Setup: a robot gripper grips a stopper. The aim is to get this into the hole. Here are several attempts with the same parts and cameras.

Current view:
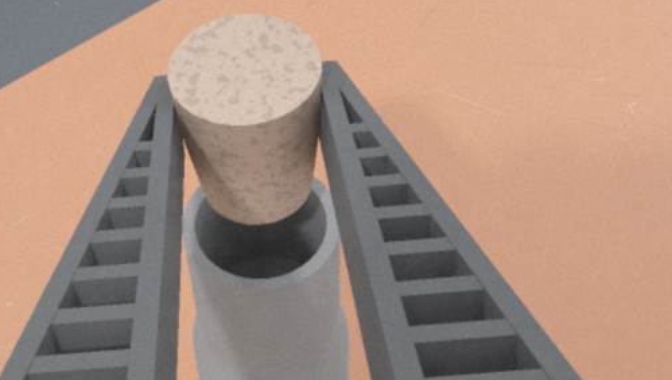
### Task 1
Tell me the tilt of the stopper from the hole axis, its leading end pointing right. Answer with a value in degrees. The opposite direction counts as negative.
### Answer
1
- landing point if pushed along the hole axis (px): (260, 208)
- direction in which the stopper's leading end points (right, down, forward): [0.11, 0.70, 0.71]
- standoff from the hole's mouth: 9 mm

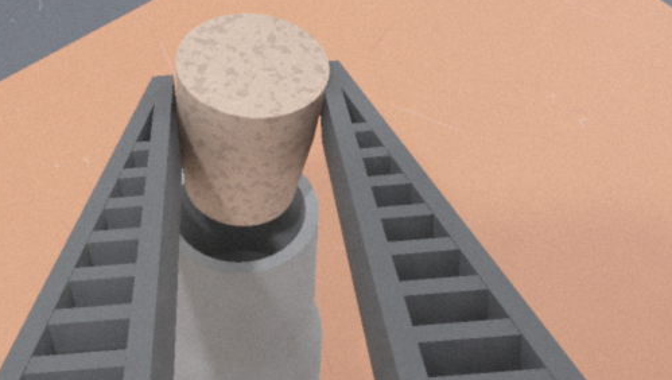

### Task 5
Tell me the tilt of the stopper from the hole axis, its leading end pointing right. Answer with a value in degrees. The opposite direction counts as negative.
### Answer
-5
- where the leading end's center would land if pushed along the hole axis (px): (241, 207)
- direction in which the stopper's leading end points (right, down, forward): [-0.05, 0.74, 0.67]
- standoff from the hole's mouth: 8 mm

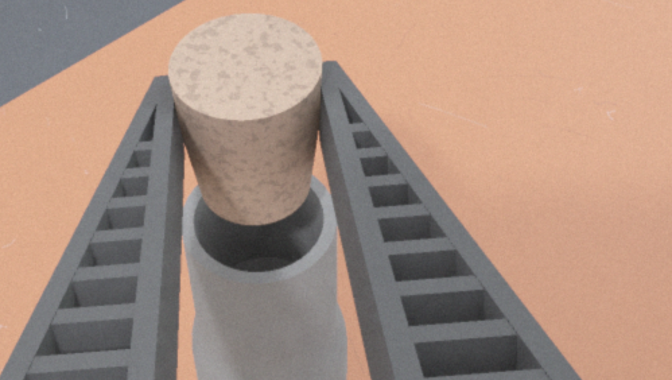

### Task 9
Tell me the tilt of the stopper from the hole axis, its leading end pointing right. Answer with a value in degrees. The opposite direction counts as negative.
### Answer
0
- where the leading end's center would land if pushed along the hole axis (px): (258, 217)
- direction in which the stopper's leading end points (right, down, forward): [0.09, 0.72, 0.68]
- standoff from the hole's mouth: 11 mm

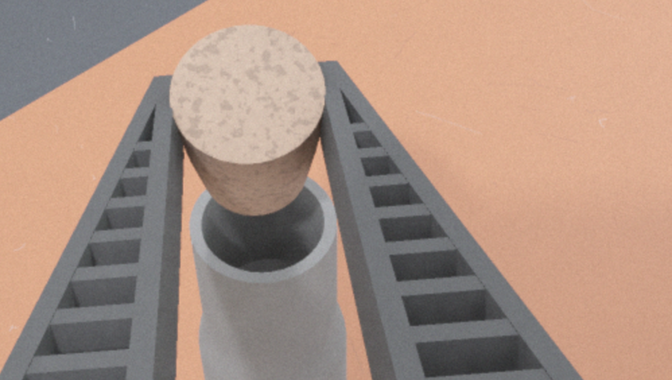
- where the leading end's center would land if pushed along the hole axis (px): (260, 230)
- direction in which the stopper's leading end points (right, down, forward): [0.07, 0.48, 0.87]
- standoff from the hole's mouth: 21 mm

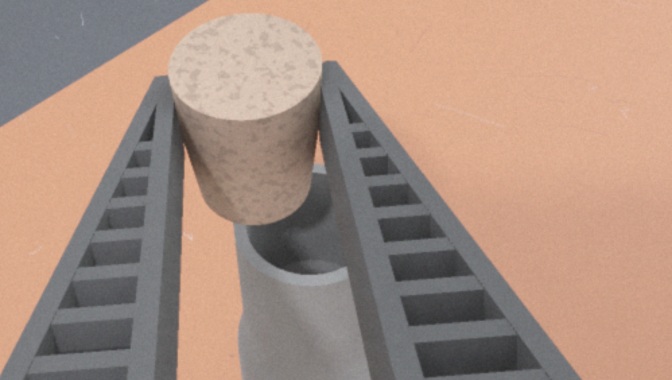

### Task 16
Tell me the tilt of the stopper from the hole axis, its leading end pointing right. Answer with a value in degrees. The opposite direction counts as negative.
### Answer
0
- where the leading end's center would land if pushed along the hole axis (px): (259, 232)
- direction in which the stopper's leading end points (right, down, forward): [0.09, 0.72, 0.68]
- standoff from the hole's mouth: 16 mm
